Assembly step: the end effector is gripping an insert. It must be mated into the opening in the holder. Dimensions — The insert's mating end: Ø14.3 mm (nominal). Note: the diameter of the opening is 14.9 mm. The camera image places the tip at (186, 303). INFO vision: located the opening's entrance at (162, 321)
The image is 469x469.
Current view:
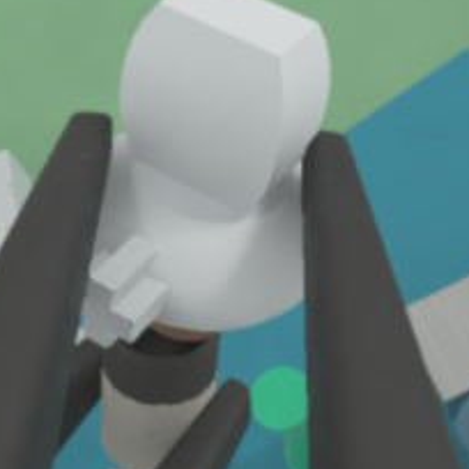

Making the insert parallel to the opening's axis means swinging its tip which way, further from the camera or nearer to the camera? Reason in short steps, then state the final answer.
If it were straight, the insert would be seen about 48° from end-on
It's seen about 45° from end-on
Its back end leans 48 - 45 = 3° nearer to the camera, so its tip points further from the camera
=> Nearer
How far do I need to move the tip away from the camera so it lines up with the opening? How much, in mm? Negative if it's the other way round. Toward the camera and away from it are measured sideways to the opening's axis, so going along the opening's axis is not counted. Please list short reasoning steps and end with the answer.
Tip at (186, 303), opening at (162, 321)
Gap along the axis ≈ 9.8 mm
Pushed straight in, it lands at (182, 355)
Its miss has a component of 32.3 px nearer to the camera
Scale that way ≈ 4.84 px/mm
Offset = 32.3 / 4.84 = 6.7 mm
=> 6.7
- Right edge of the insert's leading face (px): (234, 309)
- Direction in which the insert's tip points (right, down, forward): [-0.14, 0.80, 0.59]
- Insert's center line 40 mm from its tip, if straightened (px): (204, 52)
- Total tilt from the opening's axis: 6°
